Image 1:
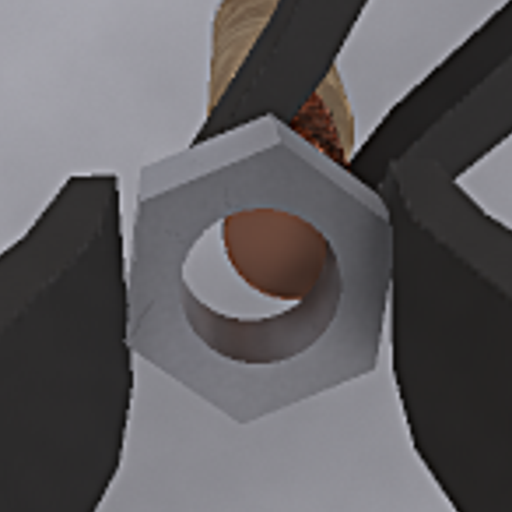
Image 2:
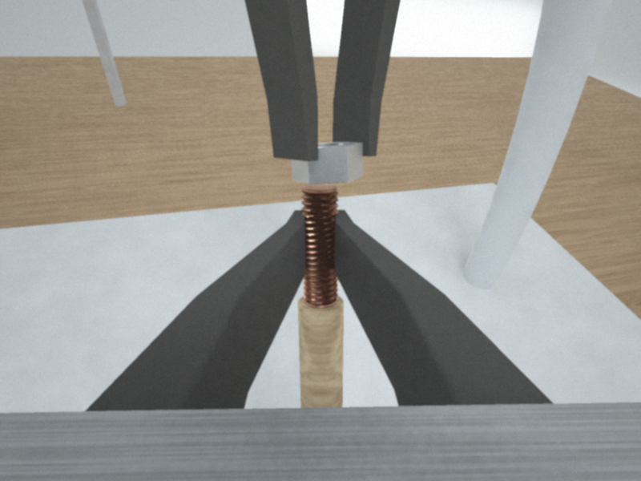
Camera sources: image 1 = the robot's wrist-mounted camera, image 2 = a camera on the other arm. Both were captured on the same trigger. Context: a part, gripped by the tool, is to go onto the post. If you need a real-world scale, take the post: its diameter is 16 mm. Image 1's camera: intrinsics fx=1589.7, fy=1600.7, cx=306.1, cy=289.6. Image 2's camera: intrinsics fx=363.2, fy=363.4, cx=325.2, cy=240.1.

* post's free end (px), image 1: [294, 235]
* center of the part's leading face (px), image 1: [251, 248]
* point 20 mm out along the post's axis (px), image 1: [301, 291]
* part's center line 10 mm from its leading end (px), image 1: [258, 276]
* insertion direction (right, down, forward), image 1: [-0.04, -0.31, 0.95]
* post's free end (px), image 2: [319, 187]
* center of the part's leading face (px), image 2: [327, 178]
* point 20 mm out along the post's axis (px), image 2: [319, 136]
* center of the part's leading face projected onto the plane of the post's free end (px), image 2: [327, 185]
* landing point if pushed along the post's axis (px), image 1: [251, 239]
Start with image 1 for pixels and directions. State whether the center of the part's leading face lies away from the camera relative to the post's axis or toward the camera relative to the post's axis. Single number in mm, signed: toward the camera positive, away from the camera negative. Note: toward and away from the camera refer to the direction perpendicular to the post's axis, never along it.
-0.1
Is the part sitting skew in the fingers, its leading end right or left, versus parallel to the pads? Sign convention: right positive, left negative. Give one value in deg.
-3
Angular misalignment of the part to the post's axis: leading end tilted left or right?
left
